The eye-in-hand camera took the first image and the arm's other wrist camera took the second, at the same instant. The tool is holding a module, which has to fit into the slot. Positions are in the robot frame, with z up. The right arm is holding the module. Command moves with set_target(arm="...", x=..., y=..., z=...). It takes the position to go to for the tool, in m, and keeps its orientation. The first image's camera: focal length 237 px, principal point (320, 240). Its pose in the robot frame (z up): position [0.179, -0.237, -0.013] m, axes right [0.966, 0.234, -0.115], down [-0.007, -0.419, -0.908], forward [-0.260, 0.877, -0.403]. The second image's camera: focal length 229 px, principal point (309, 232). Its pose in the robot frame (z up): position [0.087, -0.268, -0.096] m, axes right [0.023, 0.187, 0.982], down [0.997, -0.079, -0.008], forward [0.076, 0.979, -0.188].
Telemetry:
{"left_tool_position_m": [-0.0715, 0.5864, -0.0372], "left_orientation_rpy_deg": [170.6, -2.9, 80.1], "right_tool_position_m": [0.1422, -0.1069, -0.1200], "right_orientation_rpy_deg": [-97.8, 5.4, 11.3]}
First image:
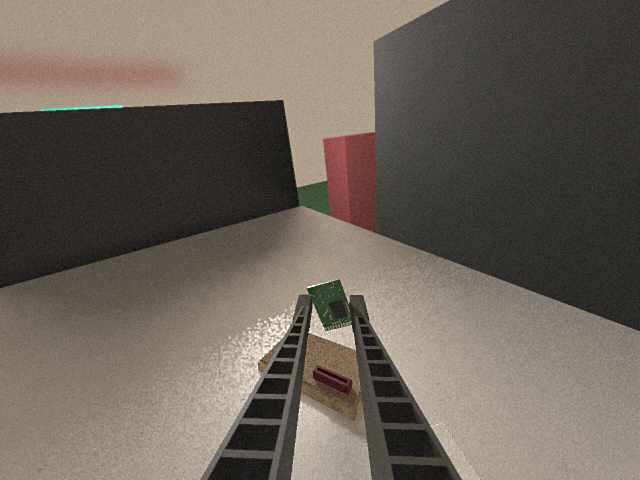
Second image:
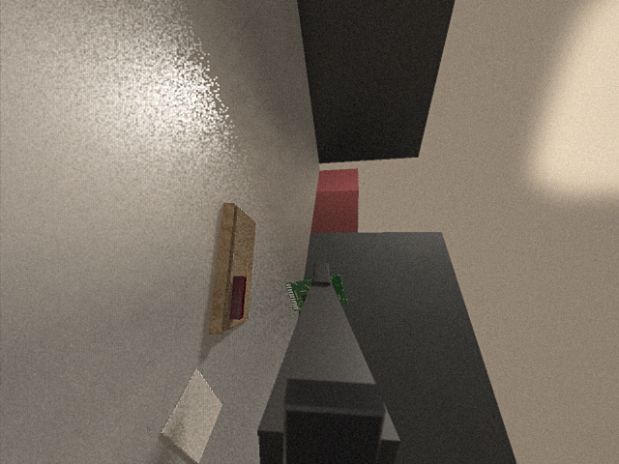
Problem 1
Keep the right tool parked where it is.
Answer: set_target(arm="right", x=0.1422, y=-0.1069, z=-0.1200)
